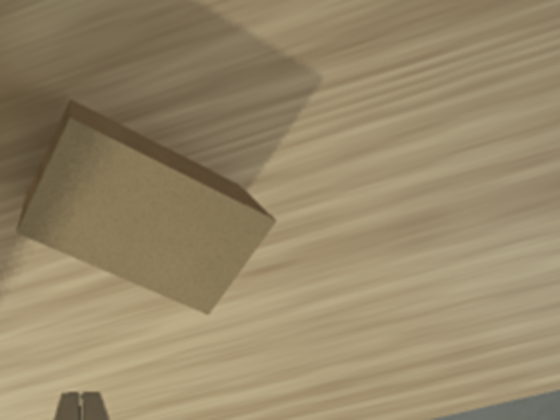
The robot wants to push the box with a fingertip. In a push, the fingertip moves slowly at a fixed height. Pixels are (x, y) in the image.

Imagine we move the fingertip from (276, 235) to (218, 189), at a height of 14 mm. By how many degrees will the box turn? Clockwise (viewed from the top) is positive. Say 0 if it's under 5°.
-15

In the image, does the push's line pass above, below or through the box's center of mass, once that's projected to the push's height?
Above it

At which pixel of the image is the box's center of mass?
(138, 206)

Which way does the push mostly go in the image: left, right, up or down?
left
